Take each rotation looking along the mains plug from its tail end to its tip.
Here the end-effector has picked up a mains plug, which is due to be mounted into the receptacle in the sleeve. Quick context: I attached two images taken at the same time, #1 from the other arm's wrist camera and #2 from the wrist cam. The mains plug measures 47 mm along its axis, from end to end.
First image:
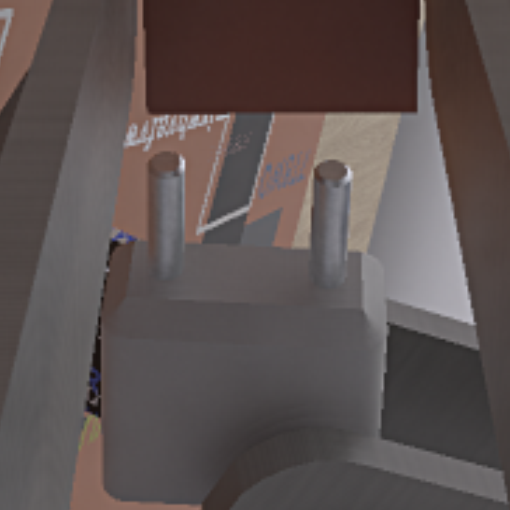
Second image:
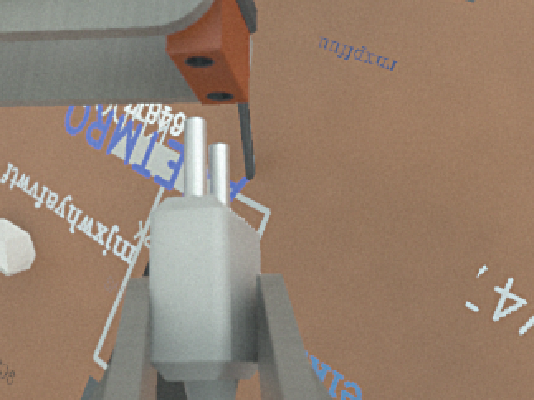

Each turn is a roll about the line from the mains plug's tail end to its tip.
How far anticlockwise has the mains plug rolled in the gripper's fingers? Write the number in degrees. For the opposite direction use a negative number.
15
